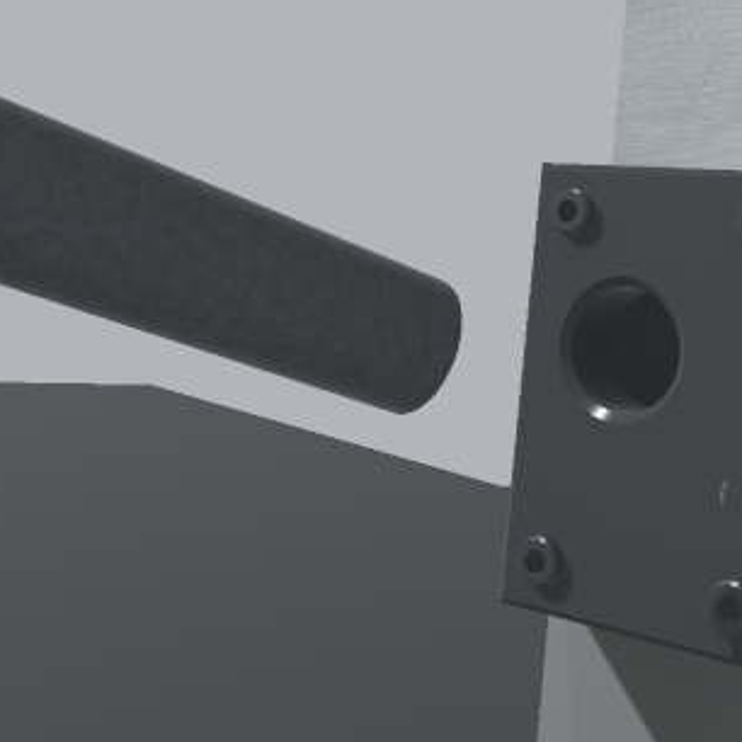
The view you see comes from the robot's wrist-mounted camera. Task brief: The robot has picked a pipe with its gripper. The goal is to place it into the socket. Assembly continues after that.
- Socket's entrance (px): (619, 349)
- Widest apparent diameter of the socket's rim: 128 px
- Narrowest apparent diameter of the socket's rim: 109 px
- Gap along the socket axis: 26 mm
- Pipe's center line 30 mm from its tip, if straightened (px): (164, 341)
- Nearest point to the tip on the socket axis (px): (477, 347)
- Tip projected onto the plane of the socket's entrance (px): (564, 347)

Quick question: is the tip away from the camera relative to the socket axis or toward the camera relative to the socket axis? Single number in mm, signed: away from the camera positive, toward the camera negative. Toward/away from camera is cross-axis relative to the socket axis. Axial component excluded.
7

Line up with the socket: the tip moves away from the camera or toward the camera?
Toward

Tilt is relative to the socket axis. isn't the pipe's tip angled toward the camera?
yes

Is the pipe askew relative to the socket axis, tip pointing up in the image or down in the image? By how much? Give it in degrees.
Down, 15°

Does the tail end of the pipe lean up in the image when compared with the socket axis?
Yes
